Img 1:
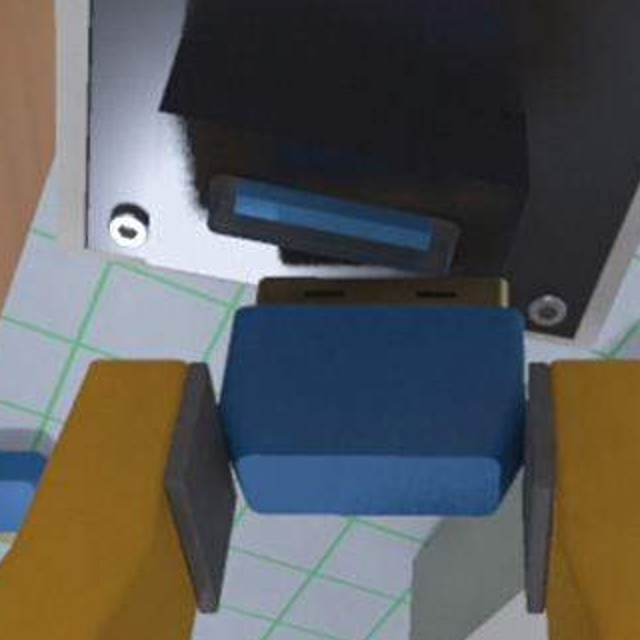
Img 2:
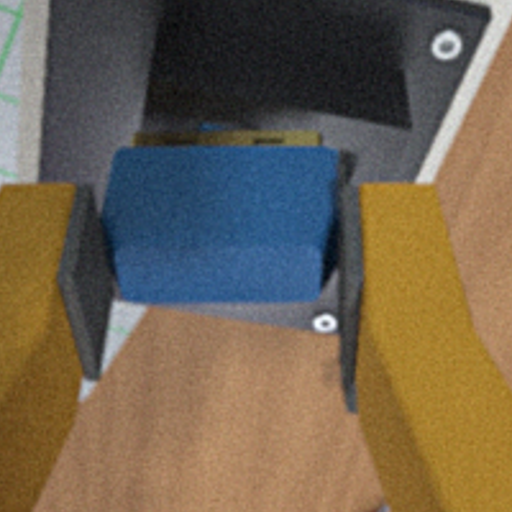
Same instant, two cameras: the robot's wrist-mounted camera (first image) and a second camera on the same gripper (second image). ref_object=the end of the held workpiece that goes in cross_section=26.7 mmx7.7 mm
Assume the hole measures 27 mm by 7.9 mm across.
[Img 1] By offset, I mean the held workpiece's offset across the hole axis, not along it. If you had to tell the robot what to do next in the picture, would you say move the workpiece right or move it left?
I'd say move it left.
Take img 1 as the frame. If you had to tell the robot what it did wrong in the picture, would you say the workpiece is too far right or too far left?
I'd say it's too far right.
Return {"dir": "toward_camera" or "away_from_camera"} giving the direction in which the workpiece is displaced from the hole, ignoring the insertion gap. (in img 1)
{"dir": "away_from_camera"}
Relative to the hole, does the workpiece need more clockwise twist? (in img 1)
Yes.
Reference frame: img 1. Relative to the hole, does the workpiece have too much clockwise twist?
No.
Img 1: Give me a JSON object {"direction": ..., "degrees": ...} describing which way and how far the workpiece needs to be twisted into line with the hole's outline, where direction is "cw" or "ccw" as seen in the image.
{"direction": "cw", "degrees": 14}
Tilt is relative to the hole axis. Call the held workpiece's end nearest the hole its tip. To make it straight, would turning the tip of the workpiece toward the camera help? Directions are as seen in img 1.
No
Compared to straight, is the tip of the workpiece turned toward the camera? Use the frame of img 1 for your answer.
Yes
